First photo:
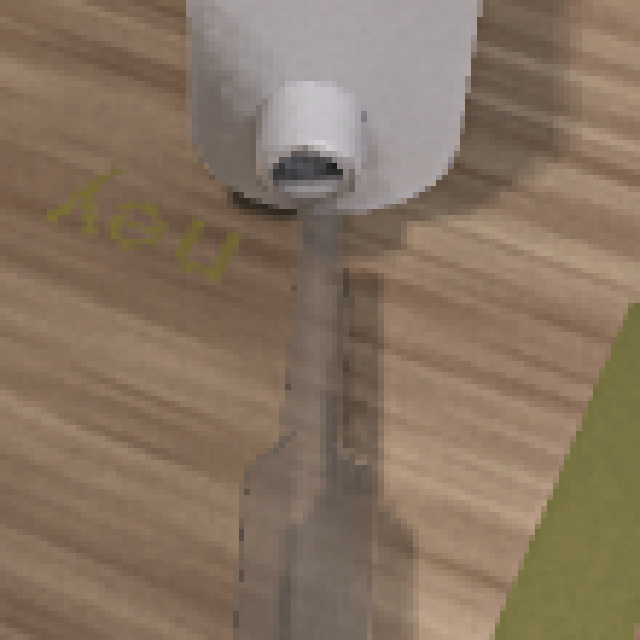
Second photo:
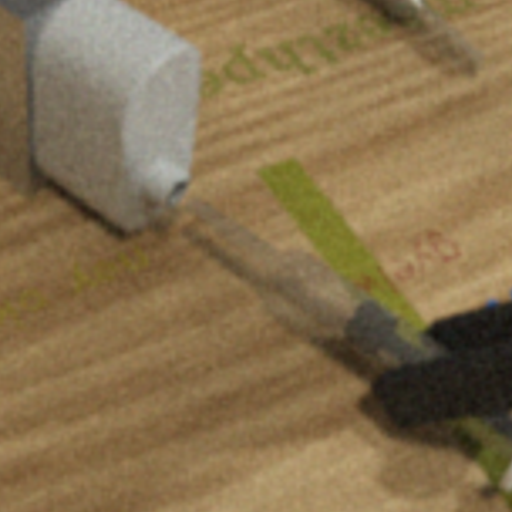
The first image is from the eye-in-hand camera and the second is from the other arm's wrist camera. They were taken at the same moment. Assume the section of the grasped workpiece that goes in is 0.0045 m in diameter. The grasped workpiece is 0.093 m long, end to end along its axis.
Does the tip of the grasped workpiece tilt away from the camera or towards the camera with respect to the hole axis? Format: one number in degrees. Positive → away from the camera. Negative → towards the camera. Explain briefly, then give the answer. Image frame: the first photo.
Tip at [323, 217]
30 mm back along its center line: [304, 572]
If it were straight, that would be at [300, 575]
The difference has a component of 2.9 px towards the camera
At about 6.36 px/mm, that's 2.9 / 6.36 = 0.5 mm
Its back end leans asin(0.5 / 30) = 1° that way, so its tip points away from the camera
Final answer: 1
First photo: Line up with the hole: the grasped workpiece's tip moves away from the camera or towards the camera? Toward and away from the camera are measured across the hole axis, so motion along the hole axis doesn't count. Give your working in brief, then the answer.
The first photo: tip at [323, 217], hole at [307, 175]
The second photo: tip at [189, 203], hole at [177, 192]
Let g be the gap along the axis, d the offset away from the first photo's camera, and s the offset to the right in the first photo
s ≈ 1.4 mm
In the first photo it looks 3.1 mm out along the axis: 0.81 g + 0.58 d = 3.1
In the second photo it looks 0.4 mm across the axis (down is positive): 0.58 d - 0.82 s = 0.4
Solving: g = 1.9 mm, d = 2.7 mm
Final answer: Towards
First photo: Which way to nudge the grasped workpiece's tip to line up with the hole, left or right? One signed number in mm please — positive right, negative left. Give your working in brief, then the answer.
Tip at [323, 217], hole at [307, 175]
Gap along the axis ≈ 1.9 mm
Pushed straight in, it lands at [324, 197]
Its miss has a component of 18.7 px right
Scale that way ≈ 13.32 px/mm
Offset = 18.7 / 13.32 = 1.4 mm
Final answer: -1.4
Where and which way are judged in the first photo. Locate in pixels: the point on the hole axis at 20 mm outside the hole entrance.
[291, 405]
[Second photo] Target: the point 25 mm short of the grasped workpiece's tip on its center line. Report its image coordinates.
[296, 276]
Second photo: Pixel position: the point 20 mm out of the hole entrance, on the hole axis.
[262, 252]
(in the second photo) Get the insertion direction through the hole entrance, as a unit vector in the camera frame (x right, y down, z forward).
[-0.74, -0.59, 0.34]
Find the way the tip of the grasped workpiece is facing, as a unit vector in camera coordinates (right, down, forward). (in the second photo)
[-0.74, -0.57, 0.35]
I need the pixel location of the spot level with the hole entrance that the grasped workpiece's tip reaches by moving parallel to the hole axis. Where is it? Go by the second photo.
[181, 198]
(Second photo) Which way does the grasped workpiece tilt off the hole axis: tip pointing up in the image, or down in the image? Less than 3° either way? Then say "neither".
neither
